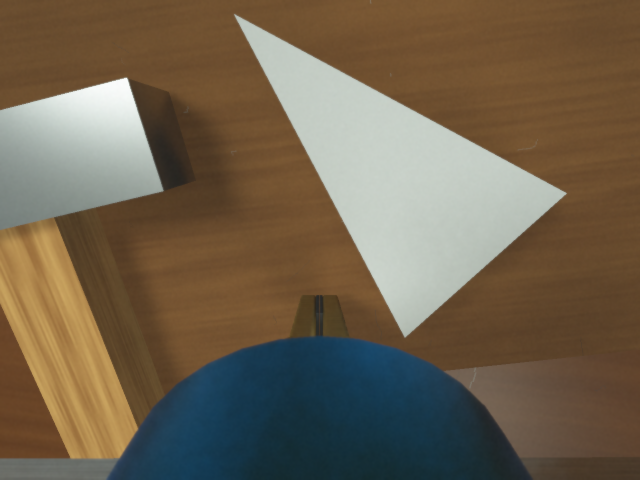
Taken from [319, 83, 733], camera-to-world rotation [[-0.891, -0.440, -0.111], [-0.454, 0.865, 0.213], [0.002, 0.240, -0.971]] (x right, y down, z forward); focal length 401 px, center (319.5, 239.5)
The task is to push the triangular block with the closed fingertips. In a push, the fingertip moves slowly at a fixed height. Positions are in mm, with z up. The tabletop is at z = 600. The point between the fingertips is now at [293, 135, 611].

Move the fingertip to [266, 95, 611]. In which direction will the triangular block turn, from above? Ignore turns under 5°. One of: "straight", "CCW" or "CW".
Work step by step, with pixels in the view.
The push goes from [319, 319] to [450, 251].
In the view, it goes mostly right.
The center of mass is at [399, 187].
The push's line passes below the center of mass.
Pushing right, below the center of mass, turns it counterclockwise.
Answer: CCW

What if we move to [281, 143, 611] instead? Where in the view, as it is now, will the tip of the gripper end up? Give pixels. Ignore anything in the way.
[338, 354]
